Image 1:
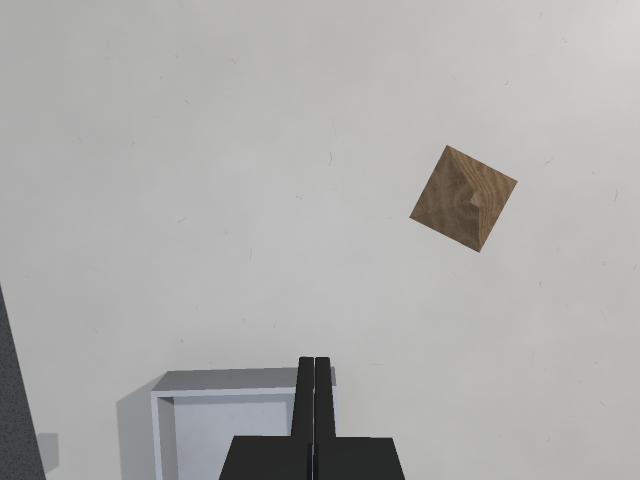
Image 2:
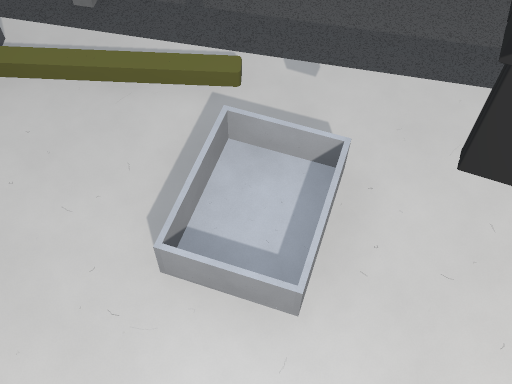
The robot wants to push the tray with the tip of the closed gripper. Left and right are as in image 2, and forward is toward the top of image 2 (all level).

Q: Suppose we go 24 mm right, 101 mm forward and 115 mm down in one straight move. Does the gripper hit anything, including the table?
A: No.
